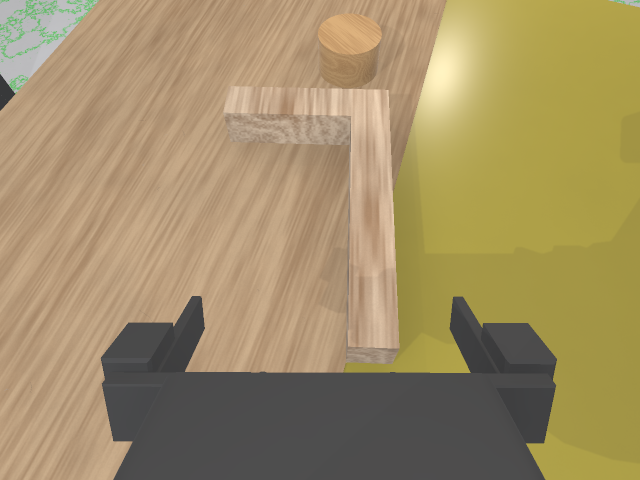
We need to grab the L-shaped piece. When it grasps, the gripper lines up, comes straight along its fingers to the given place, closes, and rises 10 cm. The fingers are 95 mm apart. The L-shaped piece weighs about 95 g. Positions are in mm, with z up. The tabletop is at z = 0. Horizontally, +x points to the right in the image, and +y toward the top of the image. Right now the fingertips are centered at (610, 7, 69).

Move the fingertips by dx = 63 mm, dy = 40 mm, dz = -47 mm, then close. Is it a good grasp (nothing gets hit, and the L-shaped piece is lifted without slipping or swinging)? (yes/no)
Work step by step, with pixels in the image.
Open fingertips: (355, 272) and (540, 272)
Their height above the table: 22 mm
Way in: a finger hits the L-shaped piece at (356, 299).
Answer: no
